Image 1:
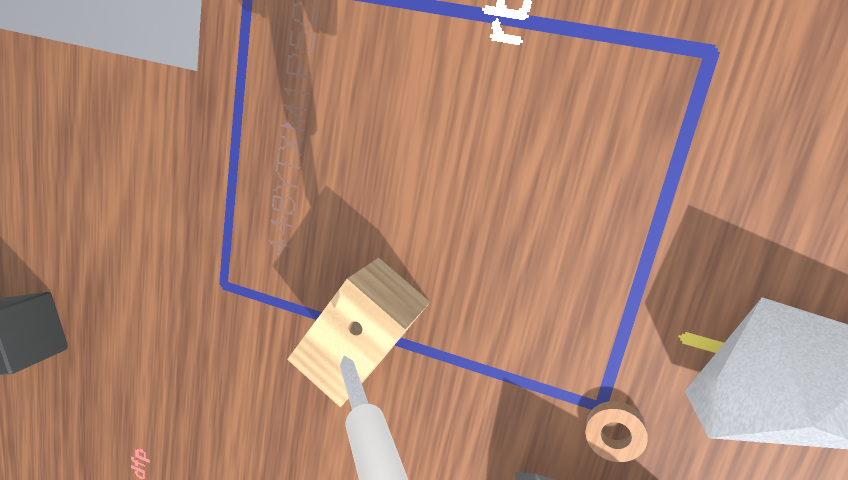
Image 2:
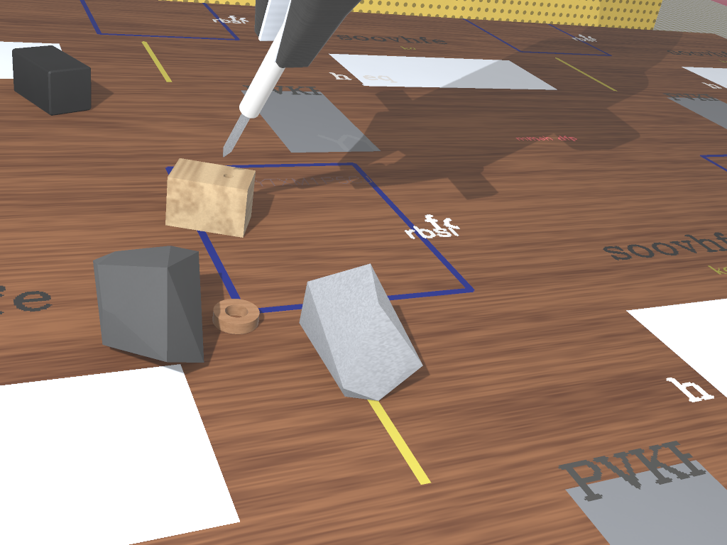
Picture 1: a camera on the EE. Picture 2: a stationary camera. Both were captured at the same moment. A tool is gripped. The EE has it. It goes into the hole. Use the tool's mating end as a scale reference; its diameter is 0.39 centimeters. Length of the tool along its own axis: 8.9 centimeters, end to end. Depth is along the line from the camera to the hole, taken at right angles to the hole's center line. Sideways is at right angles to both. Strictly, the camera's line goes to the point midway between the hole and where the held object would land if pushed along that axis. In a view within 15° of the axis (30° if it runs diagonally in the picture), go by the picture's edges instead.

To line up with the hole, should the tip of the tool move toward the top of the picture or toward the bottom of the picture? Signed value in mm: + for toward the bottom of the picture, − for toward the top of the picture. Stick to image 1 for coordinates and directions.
-4
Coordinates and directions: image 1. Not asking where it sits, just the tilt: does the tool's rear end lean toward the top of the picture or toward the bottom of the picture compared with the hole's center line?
Down
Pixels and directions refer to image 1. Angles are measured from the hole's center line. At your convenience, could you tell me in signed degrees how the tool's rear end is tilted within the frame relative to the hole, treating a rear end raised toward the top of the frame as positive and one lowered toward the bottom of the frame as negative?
-23°
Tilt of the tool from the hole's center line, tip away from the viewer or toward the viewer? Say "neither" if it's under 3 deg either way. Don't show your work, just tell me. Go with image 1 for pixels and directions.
Away
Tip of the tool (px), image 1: (344, 356)
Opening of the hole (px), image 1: (355, 328)
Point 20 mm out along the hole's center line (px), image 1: (322, 357)
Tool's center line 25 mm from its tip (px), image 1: (358, 401)
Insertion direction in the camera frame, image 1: [0.31, -0.23, 0.92]
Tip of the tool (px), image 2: (223, 156)
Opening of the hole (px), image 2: (228, 175)
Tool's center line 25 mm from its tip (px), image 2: (242, 122)
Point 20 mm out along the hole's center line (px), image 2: (232, 133)
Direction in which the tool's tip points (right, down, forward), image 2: [-0.44, 0.45, 0.78]
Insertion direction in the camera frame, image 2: [-0.16, 0.86, 0.49]
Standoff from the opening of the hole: 10 mm
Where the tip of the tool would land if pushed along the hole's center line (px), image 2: (221, 178)
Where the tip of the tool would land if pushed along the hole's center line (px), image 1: (359, 341)
